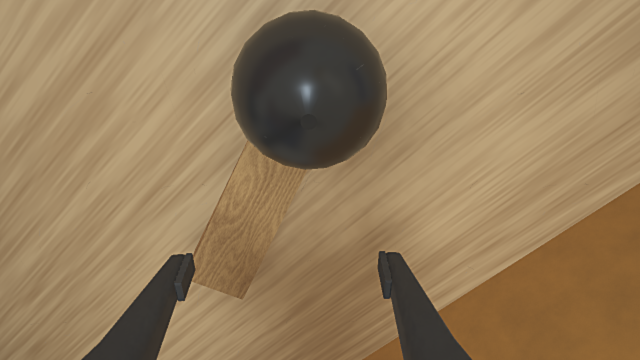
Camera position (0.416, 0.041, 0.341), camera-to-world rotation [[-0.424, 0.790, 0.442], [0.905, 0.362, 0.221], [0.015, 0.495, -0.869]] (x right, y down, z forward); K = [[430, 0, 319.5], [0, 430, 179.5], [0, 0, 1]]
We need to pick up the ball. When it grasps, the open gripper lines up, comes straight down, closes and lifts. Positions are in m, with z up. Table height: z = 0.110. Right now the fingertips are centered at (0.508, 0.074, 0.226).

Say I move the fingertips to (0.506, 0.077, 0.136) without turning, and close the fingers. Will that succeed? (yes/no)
no

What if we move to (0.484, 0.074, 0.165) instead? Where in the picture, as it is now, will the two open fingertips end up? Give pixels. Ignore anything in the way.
(243, 131) and (385, 130)

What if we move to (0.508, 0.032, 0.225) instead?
(70, 216) and (265, 215)

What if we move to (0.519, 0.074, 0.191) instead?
(206, 225) and (354, 223)

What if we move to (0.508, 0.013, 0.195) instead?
(55, 154) and (224, 153)
